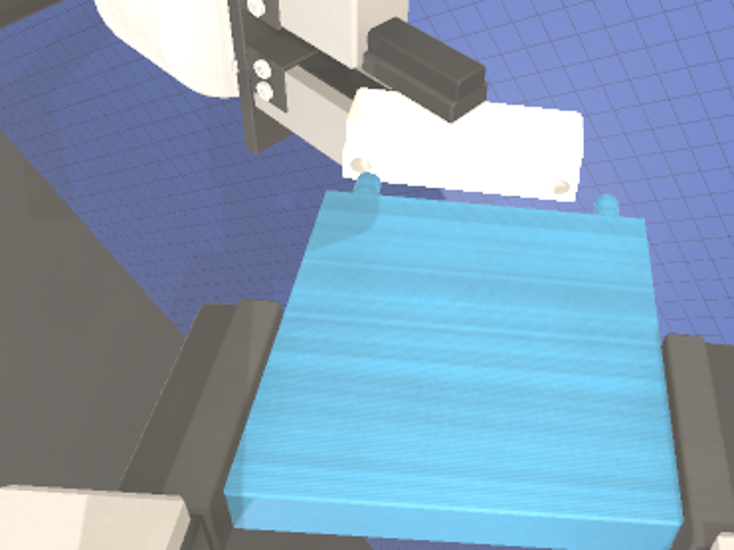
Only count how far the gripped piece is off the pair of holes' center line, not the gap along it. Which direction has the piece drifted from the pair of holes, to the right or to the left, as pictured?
It has drifted to the right.
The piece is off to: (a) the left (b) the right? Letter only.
b
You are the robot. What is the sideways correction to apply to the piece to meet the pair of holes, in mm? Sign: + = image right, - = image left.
-6.4 mm
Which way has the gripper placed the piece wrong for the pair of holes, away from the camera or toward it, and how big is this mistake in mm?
Toward the camera, 19.1 mm.
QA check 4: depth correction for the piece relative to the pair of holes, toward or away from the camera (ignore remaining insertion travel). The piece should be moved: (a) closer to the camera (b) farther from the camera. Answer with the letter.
b
